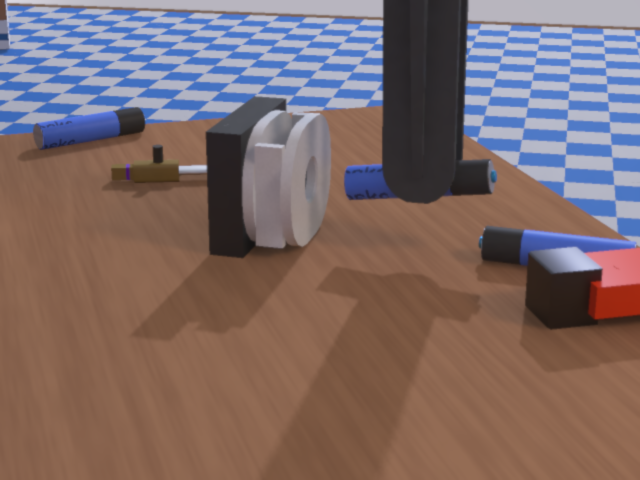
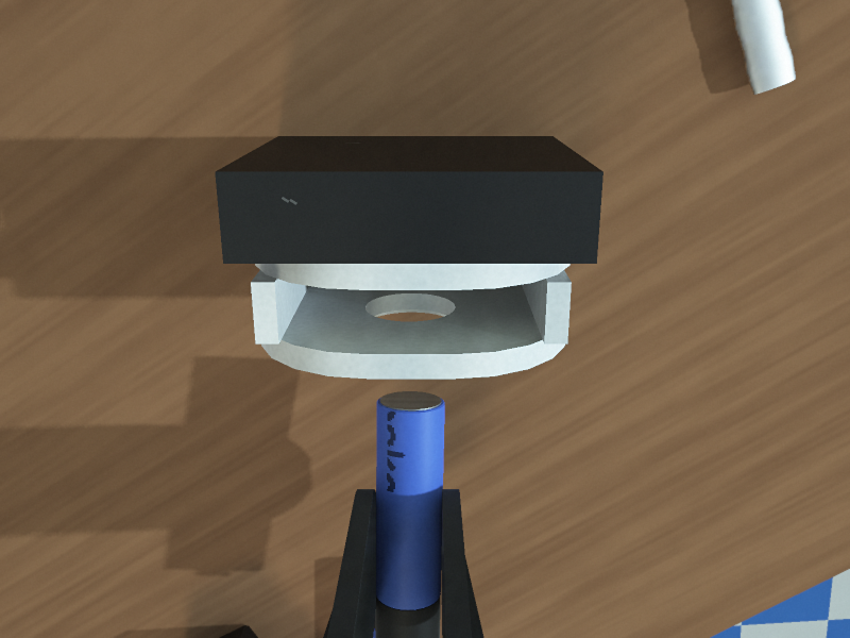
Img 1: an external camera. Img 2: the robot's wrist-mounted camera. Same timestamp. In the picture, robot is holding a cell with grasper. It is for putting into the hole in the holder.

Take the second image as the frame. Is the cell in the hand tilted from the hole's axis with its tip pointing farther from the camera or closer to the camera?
Farther
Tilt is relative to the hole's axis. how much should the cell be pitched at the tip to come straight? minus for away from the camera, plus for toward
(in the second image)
+8.0°
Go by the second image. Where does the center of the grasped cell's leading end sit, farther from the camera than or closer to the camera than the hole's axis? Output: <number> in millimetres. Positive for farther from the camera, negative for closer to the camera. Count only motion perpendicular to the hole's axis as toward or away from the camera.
0
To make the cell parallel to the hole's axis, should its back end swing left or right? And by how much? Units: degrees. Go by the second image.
Right, 1.2°
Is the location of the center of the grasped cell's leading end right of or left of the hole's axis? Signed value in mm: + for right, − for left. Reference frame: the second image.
0
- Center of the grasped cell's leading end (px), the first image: (348, 183)
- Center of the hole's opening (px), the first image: (311, 179)
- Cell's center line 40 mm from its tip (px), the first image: (478, 177)
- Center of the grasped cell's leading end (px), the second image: (410, 400)
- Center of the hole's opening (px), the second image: (410, 327)
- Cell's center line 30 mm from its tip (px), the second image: (408, 578)
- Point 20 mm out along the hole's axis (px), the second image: (411, 447)
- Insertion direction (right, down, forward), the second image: [0.00, -0.95, -0.33]
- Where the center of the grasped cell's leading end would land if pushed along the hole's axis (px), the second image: (410, 327)
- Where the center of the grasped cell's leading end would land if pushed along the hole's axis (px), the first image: (311, 179)
